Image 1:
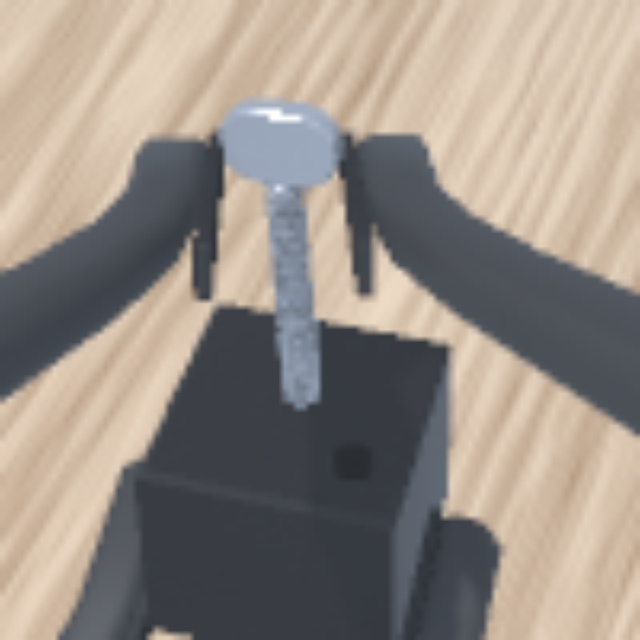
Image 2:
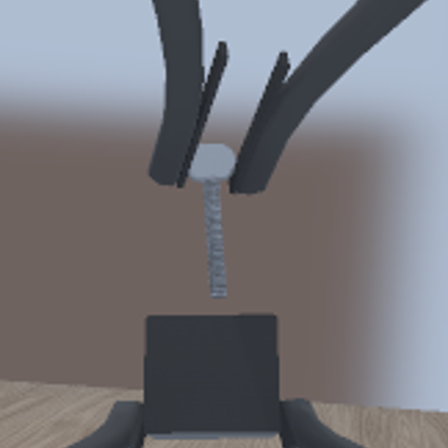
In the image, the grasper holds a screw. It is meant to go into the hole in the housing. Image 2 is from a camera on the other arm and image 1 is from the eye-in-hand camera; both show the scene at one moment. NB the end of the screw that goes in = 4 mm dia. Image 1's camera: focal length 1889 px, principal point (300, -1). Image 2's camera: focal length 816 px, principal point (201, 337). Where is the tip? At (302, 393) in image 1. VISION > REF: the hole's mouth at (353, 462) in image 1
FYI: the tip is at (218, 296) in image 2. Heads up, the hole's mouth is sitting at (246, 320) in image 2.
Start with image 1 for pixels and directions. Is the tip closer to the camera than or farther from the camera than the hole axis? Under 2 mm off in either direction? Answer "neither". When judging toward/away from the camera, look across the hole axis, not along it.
Farther

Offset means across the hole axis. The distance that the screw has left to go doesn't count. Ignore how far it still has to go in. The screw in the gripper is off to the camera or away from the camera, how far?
Away from the camera, 4.1 mm.

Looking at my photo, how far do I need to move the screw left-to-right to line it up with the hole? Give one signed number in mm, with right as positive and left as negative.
+5.1 mm

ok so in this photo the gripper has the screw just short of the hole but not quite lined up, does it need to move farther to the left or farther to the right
farther to the right

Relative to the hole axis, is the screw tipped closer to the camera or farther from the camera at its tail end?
Farther

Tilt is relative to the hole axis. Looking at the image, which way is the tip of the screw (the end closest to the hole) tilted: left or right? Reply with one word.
right
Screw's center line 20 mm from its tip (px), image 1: (288, 241)
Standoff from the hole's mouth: 0.0059 m
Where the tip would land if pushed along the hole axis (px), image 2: (219, 322)
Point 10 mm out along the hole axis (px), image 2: (246, 275)
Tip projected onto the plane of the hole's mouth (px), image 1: (303, 434)
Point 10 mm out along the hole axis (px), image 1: (352, 392)
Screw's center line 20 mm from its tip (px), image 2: (212, 210)
